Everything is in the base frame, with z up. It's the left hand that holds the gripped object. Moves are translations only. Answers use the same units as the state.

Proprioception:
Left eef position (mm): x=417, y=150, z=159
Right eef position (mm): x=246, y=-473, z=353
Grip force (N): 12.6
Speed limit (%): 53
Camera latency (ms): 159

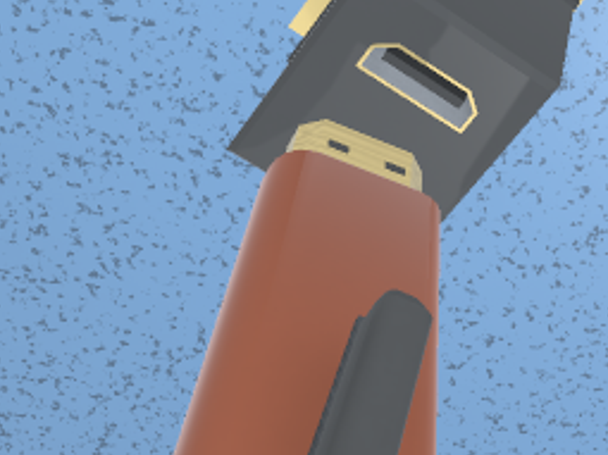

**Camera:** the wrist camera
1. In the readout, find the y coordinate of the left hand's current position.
150
